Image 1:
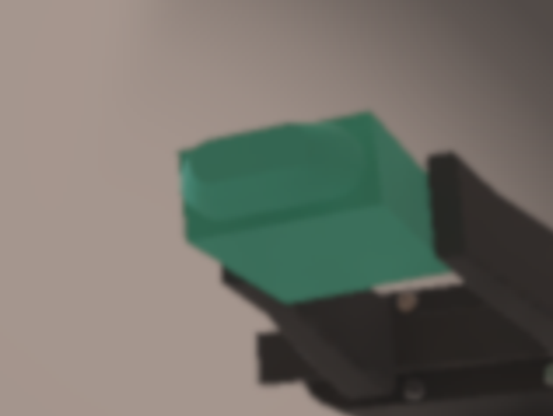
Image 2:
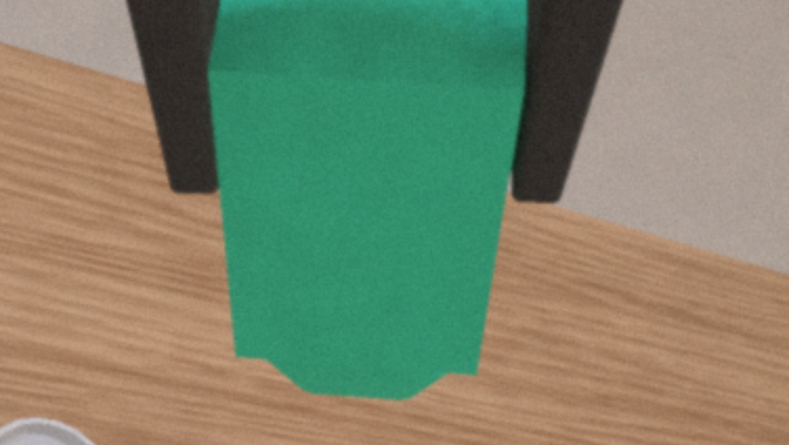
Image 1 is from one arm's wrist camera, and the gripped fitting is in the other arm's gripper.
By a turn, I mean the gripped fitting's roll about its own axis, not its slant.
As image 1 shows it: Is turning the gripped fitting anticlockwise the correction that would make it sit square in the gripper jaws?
No

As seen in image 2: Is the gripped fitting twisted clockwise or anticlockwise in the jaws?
Clockwise

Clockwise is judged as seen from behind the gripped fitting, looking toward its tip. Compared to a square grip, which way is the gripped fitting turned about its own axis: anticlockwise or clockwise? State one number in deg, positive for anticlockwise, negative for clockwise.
-3
